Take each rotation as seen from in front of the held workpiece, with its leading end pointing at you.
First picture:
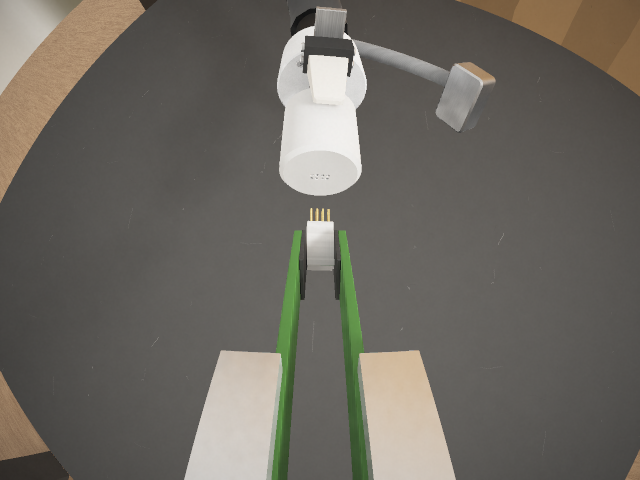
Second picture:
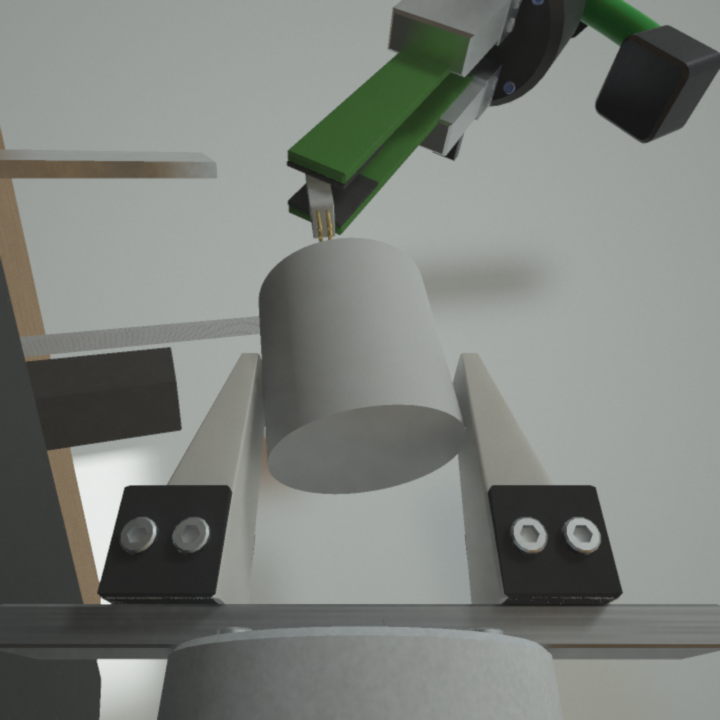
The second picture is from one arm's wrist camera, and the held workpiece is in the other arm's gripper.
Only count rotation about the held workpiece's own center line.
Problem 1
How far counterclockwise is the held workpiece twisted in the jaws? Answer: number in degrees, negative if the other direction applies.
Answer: 5
